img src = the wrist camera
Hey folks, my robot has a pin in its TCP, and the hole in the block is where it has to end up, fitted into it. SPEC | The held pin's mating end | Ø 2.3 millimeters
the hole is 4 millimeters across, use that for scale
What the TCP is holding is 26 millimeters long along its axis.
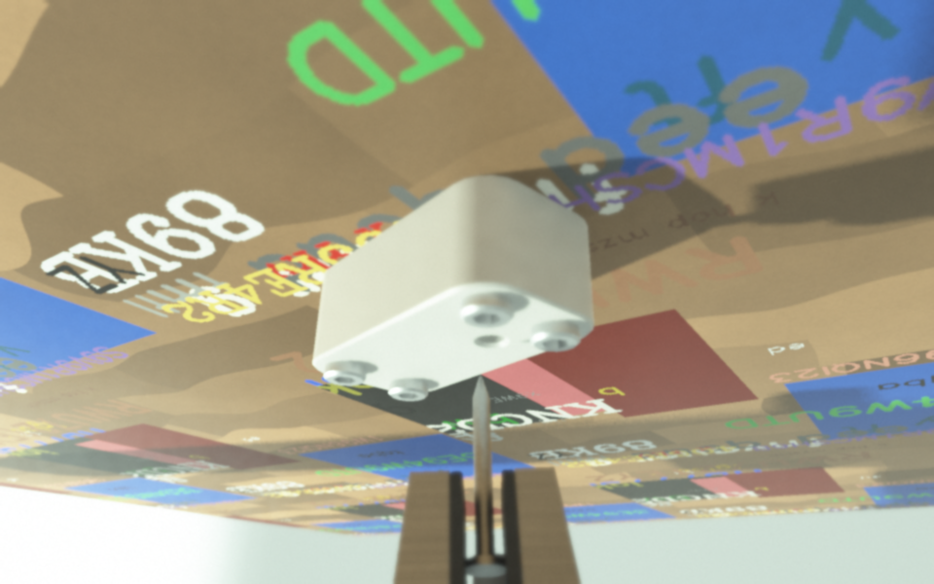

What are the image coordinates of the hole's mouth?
(491, 341)

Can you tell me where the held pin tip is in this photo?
(480, 376)

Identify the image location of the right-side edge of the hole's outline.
(505, 341)

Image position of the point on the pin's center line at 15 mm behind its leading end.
(483, 478)

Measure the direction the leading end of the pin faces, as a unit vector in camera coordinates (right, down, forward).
[-0.01, -0.78, 0.62]

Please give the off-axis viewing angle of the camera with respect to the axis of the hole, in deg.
69

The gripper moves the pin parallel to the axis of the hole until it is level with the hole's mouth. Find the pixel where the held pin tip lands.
(480, 344)

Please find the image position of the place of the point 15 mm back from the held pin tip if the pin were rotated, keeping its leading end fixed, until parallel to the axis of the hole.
(479, 486)

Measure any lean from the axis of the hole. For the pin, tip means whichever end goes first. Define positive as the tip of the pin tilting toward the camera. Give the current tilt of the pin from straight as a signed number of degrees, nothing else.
-13

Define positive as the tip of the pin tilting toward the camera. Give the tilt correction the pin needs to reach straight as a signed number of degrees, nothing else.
13

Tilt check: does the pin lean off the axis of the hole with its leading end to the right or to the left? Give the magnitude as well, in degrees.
2° left

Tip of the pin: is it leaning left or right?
Left.

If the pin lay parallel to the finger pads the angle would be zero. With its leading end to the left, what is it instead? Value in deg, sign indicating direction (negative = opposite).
-1

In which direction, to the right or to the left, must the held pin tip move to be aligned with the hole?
right

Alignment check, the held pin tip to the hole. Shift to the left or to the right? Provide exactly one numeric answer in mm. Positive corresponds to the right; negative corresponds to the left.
1.5
